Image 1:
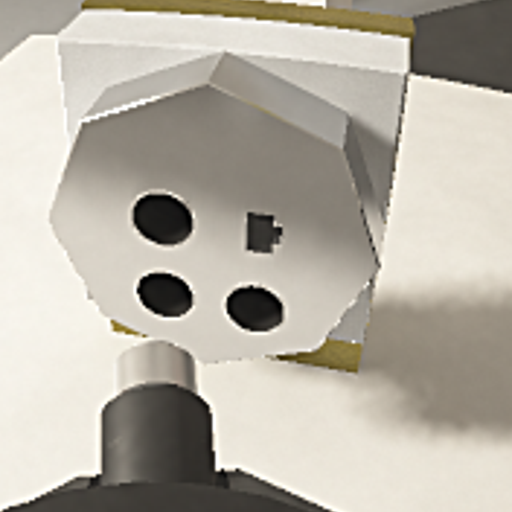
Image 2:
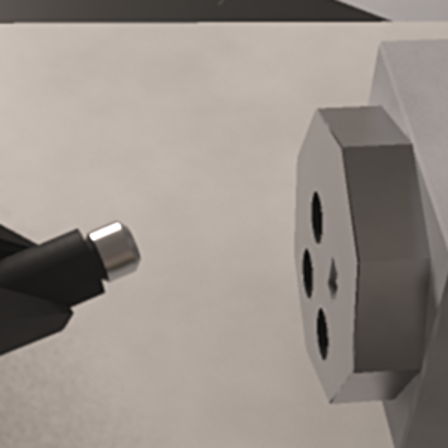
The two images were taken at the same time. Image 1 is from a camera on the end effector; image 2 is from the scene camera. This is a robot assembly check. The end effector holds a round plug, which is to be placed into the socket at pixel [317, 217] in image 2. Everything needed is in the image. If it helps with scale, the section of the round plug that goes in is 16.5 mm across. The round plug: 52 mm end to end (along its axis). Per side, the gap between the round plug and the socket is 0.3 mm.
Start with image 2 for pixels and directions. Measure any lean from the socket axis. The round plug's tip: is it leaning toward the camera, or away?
away

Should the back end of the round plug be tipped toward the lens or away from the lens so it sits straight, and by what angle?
Away from the lens, 4°

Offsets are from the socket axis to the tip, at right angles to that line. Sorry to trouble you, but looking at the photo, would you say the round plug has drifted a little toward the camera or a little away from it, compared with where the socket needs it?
toward

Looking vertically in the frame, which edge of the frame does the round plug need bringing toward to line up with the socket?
The top edge

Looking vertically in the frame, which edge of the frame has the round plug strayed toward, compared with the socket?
The bottom edge

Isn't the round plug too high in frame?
No

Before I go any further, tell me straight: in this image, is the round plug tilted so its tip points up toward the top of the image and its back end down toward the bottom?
Yes

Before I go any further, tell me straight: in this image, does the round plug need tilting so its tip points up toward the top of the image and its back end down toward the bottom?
No

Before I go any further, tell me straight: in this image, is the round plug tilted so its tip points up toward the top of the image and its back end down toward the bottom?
Yes
